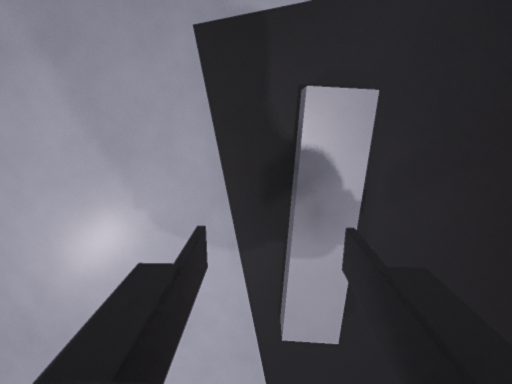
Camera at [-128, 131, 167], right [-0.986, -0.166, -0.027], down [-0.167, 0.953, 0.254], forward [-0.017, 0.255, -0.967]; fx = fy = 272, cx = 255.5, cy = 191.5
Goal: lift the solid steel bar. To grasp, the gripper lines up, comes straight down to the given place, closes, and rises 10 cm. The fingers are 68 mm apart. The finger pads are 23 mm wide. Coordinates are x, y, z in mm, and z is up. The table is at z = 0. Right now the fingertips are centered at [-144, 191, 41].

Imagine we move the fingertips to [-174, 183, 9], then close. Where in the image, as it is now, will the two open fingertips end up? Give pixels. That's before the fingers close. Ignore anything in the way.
[266, 219] and [377, 220]

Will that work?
Yes.
